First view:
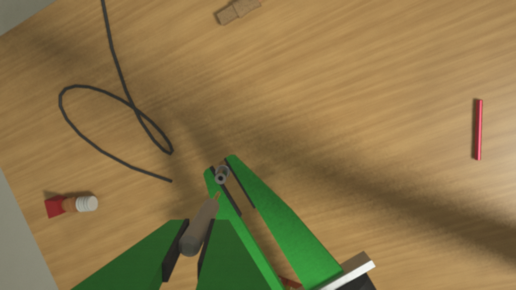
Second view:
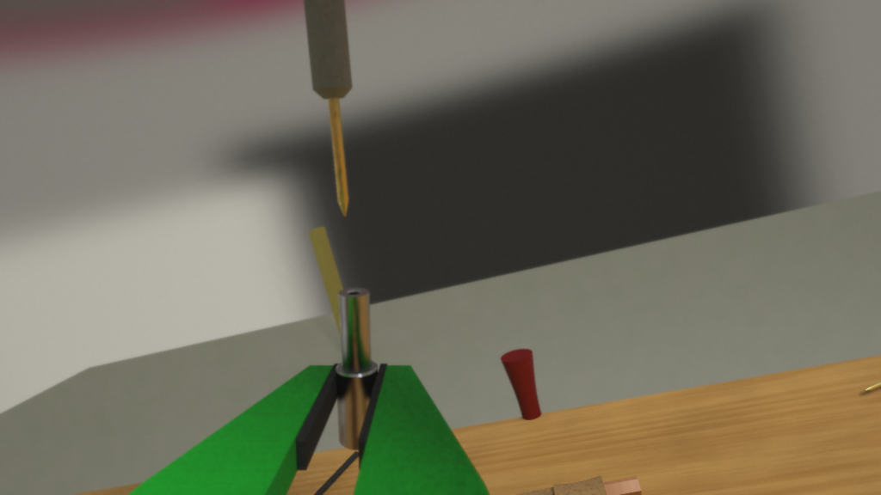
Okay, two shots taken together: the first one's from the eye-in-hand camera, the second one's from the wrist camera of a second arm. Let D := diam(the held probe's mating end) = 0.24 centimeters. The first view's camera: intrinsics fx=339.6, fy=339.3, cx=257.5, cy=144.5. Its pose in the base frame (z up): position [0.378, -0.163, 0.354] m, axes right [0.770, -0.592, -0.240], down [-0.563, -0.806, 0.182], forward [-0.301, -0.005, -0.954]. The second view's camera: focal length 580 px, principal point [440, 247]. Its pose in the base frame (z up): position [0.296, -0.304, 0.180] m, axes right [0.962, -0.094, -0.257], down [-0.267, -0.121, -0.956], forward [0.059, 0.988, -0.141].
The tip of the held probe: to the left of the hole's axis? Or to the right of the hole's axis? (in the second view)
Left

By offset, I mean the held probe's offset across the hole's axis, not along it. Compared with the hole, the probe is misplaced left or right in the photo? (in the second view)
Left

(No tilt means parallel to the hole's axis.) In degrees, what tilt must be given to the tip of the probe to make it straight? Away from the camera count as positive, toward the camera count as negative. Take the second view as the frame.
+2°

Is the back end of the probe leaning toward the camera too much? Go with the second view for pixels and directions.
No

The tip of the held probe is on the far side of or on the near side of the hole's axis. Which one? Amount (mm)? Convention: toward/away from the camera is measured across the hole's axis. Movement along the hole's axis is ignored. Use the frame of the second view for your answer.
Near side, 3.0 mm

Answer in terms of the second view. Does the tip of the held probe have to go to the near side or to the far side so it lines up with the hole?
Far side

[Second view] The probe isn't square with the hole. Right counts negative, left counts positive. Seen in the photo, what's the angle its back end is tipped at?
3°
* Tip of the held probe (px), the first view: [219, 191]
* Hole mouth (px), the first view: [220, 178]
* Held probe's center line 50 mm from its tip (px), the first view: [202, 222]
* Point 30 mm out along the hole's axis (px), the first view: [216, 191]
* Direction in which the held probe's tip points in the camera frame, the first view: [0.04, -0.14, 0.99]
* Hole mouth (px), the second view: [353, 292]
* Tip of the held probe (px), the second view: [344, 216]
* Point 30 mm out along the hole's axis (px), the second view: [349, 165]
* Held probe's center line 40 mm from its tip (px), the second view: [326, 28]
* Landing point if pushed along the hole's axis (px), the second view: [348, 296]
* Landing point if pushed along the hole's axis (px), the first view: [221, 183]

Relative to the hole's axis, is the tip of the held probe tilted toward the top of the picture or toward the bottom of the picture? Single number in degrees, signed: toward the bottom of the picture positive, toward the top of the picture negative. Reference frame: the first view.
0
